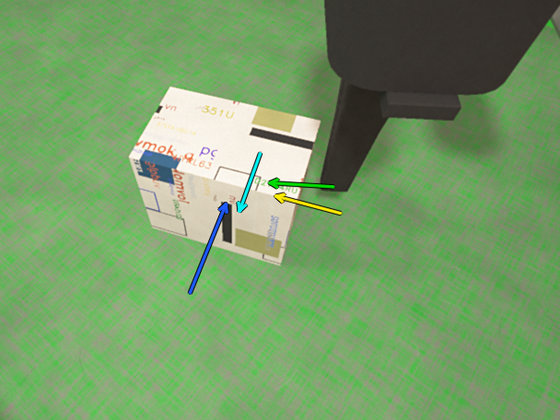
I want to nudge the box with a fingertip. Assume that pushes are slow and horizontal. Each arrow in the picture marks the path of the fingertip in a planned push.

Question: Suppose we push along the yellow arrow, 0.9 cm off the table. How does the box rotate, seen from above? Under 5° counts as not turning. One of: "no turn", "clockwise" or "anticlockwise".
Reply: anticlockwise
